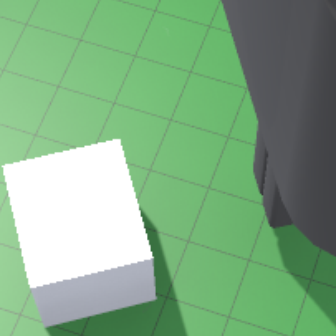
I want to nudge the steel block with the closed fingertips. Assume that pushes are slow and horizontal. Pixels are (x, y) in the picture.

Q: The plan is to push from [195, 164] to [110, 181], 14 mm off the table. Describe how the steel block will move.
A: It slides, and turns counterclockwise by about 10° (seen from above).
